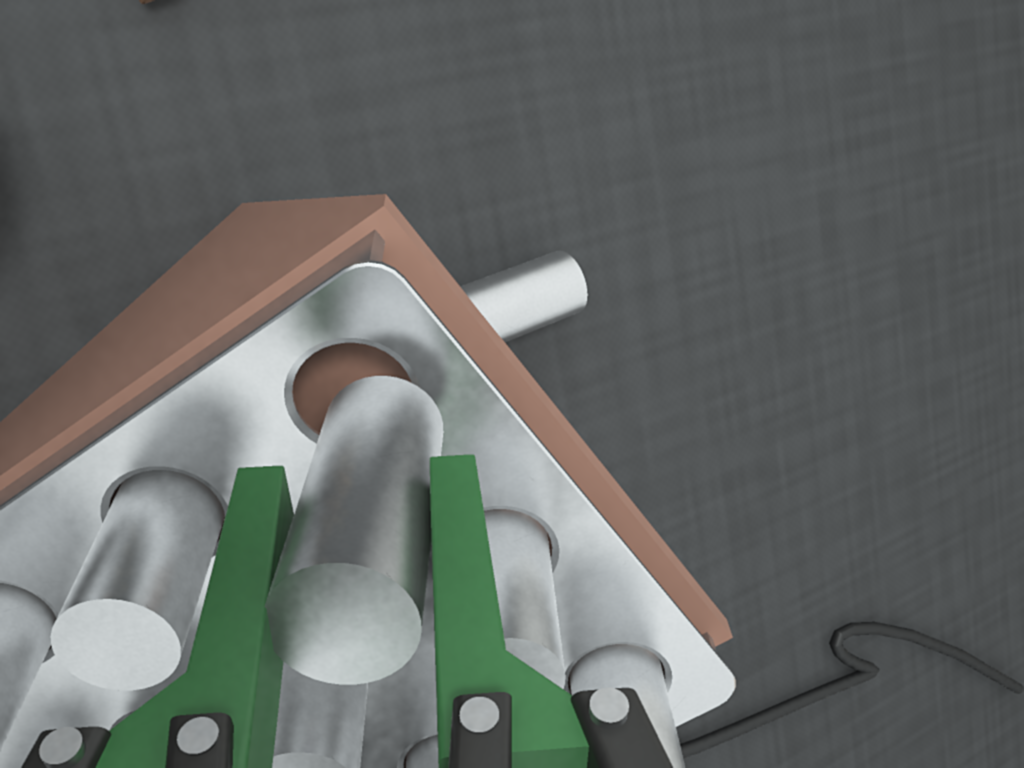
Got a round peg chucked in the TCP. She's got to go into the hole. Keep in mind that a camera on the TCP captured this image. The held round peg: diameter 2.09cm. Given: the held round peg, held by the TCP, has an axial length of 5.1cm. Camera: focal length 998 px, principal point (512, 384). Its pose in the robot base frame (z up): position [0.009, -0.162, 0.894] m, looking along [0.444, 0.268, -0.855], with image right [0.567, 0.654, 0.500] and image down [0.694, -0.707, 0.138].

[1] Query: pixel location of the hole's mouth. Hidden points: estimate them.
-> (352, 397)
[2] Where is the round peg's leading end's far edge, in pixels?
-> (377, 476)
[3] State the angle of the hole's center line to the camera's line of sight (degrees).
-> 32
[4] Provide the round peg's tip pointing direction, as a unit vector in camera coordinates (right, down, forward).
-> [0.00, -0.47, 0.88]
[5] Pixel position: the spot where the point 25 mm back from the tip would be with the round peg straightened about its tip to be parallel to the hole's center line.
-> (374, 515)
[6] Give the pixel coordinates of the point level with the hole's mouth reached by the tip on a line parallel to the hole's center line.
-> (387, 403)
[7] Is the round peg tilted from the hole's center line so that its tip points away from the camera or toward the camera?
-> away
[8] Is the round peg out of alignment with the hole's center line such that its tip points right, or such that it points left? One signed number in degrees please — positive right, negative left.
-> 3
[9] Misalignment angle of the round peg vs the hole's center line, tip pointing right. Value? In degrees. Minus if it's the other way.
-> 3
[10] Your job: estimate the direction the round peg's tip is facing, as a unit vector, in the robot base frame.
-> [0.06, 0.57, -0.82]
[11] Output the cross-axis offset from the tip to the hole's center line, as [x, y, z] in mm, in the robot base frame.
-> [-4.6, -3.5, -2.4]
